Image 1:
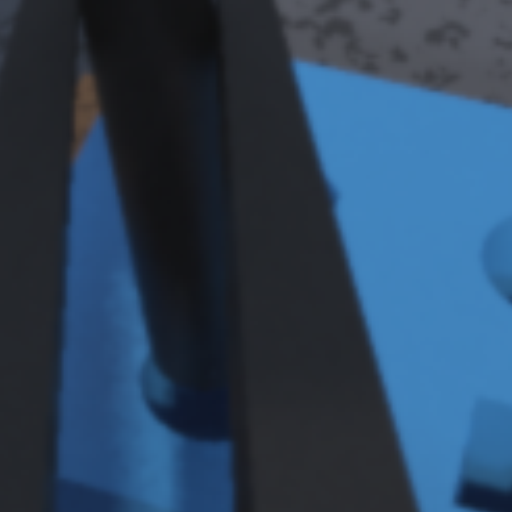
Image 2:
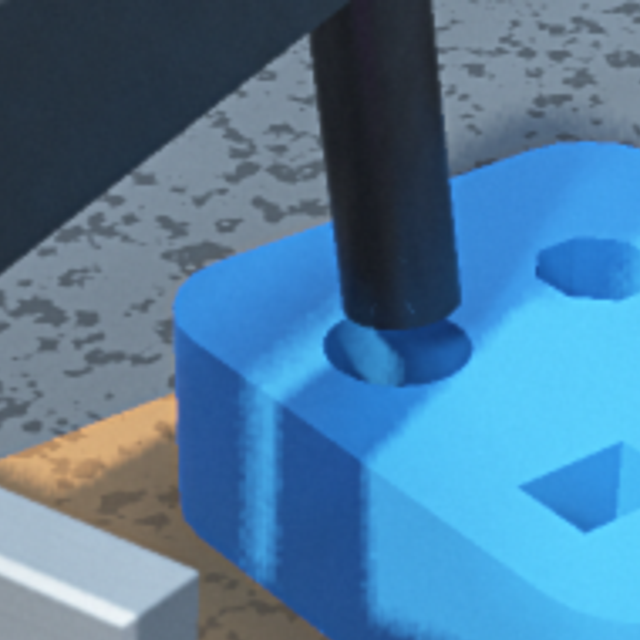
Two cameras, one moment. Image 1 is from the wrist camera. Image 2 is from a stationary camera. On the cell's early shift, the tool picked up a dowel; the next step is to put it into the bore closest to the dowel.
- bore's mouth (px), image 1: (212, 380)
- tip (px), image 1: (207, 341)
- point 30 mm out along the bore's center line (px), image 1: (219, 153)
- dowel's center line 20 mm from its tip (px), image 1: (180, 195)
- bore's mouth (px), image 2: (397, 346)
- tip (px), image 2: (402, 302)
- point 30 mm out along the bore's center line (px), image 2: (404, 42)
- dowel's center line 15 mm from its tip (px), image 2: (385, 149)
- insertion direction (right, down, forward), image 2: [-0.05, 0.76, 0.64]
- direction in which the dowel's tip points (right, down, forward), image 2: [0.08, 0.80, 0.59]
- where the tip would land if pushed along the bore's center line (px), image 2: (401, 338)
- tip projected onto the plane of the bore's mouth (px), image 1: (206, 367)
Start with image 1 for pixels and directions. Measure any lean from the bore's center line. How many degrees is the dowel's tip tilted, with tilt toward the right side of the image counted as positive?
8°
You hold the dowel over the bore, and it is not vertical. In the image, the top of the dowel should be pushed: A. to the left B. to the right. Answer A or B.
B
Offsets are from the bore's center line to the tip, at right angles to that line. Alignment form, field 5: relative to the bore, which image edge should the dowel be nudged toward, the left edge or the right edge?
Right edge
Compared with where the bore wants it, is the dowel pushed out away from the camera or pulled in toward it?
Pushed out
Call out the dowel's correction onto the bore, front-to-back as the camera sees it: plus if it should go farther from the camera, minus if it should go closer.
-1 mm
